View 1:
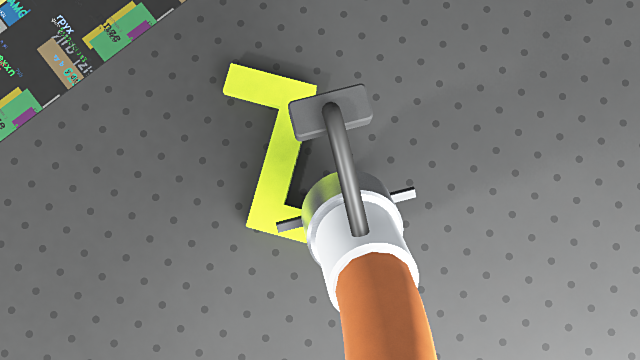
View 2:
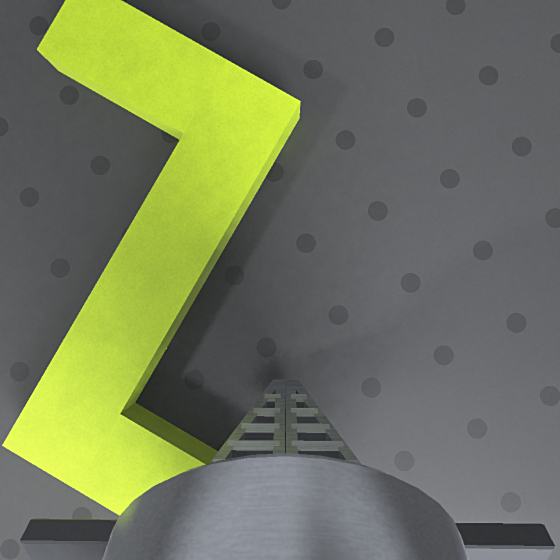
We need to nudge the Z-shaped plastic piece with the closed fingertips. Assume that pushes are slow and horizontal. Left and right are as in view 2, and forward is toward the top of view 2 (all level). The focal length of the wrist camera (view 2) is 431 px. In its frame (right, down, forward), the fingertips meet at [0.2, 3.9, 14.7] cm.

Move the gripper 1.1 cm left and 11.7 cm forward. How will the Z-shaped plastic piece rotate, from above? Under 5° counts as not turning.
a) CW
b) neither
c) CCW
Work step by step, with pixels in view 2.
The push goes from [285, 395] to [252, 55].
In view 2, it goes mostly up.
The center of mass is at [158, 273].
The push's line passes right of the center of mass.
Pushing up, right of the center of mass, turns it counterclockwise.
Answer: c
